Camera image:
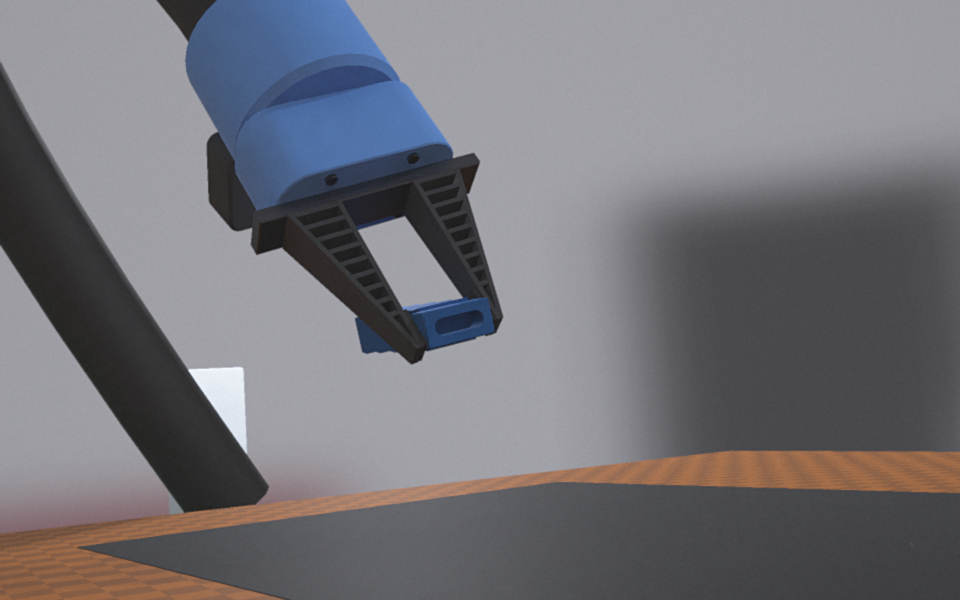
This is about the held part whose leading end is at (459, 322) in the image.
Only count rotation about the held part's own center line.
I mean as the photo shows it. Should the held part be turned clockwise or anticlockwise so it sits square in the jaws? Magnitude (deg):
anticlockwise, 5.4°
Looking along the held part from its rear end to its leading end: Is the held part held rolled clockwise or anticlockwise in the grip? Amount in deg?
anticlockwise, 5.4°
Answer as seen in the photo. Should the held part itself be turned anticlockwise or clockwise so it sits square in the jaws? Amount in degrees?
anticlockwise, 5.4°
